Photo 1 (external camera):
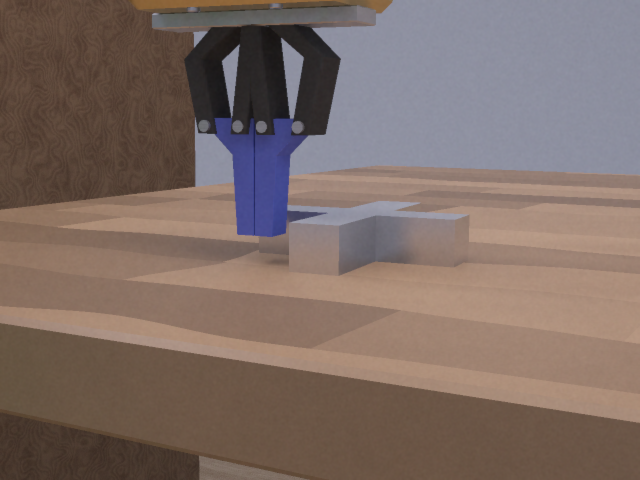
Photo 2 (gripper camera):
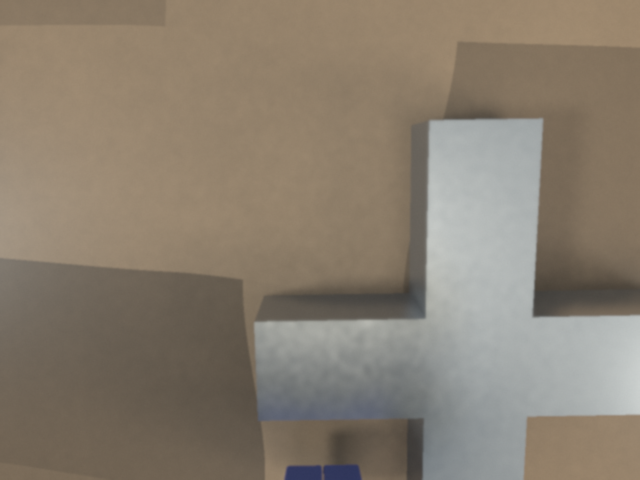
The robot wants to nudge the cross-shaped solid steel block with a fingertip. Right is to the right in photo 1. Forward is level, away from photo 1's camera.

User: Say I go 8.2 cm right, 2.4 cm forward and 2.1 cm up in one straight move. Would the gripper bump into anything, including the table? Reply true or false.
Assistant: true
